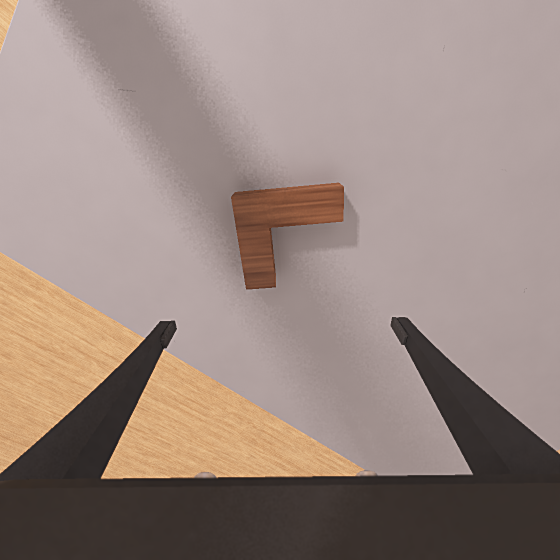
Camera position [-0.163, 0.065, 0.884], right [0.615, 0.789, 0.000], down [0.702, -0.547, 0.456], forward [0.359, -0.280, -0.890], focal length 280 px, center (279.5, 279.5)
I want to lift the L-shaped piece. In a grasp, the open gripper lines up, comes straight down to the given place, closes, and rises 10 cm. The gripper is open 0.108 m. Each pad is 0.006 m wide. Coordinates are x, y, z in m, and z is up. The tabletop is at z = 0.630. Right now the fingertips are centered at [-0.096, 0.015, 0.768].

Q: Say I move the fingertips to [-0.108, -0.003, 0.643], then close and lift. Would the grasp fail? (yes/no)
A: no

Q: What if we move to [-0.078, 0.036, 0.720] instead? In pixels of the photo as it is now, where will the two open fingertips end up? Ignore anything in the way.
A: [241, 283] and [406, 280]

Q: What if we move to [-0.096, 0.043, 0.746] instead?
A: [223, 275] and [421, 271]

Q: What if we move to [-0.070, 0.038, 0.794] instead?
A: [238, 371] and [488, 368]
